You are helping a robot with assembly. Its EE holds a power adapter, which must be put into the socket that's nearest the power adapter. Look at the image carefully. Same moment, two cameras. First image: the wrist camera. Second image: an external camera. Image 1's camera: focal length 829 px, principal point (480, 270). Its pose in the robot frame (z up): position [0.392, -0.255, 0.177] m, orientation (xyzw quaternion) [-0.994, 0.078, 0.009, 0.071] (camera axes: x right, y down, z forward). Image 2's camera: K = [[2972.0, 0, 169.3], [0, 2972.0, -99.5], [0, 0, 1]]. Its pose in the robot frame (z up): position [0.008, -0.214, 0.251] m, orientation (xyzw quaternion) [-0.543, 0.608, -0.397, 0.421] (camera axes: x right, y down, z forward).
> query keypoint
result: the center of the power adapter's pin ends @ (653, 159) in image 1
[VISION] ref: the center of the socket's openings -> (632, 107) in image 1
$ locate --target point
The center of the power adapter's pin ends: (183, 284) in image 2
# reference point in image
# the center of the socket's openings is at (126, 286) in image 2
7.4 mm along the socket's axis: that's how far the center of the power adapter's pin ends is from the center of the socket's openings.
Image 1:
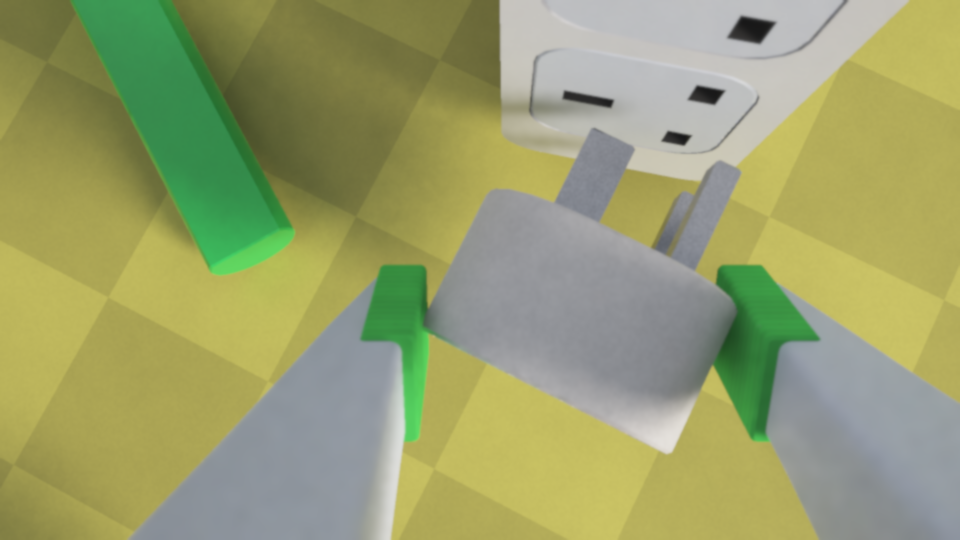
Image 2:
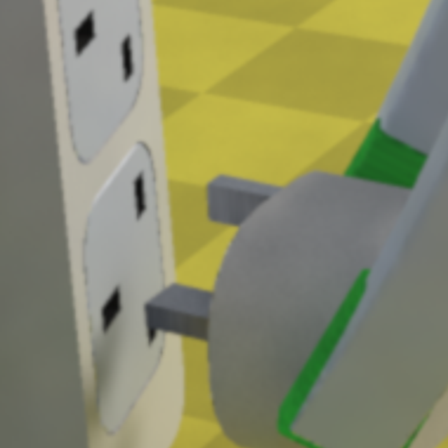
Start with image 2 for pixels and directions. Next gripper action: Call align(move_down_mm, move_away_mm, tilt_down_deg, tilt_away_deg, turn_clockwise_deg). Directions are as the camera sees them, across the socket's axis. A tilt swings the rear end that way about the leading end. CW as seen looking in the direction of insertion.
align(0.9, -5.3, -8, 13, -2)
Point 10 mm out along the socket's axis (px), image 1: (621, 165)
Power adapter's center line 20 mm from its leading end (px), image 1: (601, 266)
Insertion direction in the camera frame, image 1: [0.20, -0.97, 0.13]
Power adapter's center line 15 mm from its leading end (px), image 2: (266, 303)
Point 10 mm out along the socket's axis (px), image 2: (188, 291)
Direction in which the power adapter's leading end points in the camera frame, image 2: [-0.84, -0.13, 0.52]
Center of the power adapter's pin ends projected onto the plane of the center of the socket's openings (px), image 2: (137, 281)
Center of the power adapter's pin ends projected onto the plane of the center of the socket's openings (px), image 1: (661, 116)
